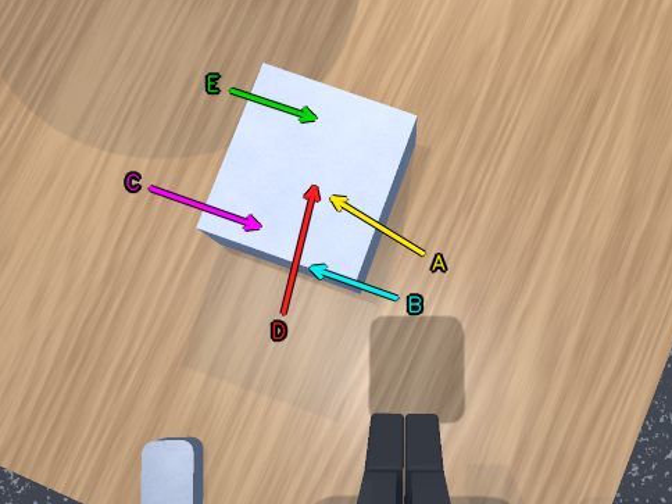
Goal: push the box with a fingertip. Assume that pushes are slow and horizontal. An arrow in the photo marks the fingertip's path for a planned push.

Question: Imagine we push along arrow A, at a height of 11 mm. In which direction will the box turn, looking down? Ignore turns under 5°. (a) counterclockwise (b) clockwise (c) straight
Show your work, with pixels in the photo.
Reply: The push goes from (423, 253) to (333, 198).
In the photo, it goes mostly left.
The center of mass is at (313, 182).
The push's line passes through the center of mass.
Pushing left, through the center of mass, slides it with almost no turn.
Answer: c
